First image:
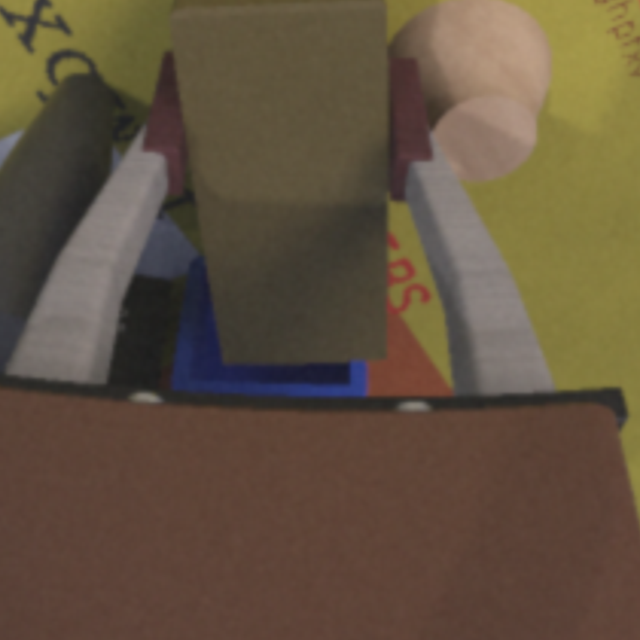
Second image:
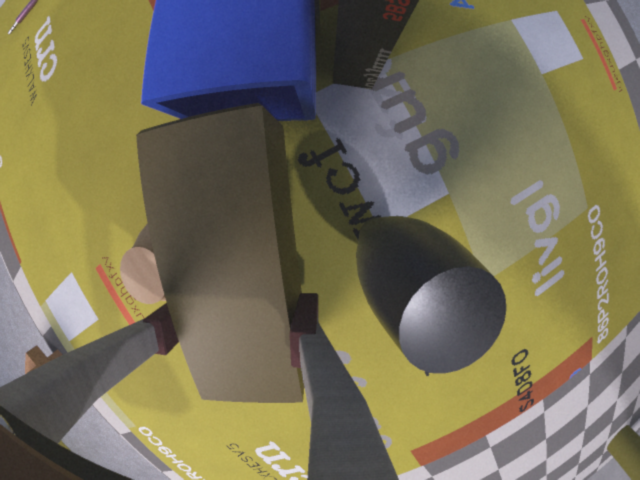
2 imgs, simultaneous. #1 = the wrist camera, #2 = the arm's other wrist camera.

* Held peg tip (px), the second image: (217, 124)
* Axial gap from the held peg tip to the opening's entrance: 4 mm
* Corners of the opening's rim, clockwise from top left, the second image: (155, 102), (294, 85), (305, 118), (207, 124)
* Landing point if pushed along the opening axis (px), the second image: (217, 112)
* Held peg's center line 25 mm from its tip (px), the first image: (300, 234)
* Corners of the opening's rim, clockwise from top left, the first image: (203, 266), (346, 270), (351, 385), (188, 379)
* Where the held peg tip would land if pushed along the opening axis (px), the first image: (305, 319)
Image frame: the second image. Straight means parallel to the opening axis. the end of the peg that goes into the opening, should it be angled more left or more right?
right
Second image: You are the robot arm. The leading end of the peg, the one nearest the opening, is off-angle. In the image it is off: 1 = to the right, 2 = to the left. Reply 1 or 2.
2
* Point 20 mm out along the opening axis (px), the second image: (239, 171)
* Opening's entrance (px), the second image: (239, 108)
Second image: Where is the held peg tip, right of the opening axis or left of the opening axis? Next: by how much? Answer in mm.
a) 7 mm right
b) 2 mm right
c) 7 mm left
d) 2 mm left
c
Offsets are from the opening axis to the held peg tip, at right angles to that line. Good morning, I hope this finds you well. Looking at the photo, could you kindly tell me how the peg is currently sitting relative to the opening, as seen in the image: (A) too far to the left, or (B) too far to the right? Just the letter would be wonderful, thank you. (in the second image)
A
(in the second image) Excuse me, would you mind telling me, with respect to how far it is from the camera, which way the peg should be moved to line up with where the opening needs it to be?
Nearer the camera
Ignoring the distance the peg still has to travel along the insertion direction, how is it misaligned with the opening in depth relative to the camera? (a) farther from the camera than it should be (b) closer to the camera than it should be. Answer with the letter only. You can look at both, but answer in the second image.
a
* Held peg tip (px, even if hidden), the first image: (305, 309)
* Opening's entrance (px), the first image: (272, 323)
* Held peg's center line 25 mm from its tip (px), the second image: (225, 199)
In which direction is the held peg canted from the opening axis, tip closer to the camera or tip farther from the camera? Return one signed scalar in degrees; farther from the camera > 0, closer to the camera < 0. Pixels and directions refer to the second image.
-1
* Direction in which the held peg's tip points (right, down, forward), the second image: [-0.09, -0.96, -0.26]
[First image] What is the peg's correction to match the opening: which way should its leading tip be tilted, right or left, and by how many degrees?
Left, 5 degrees
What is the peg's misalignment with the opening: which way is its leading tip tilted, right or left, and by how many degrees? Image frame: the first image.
Right, 5 degrees
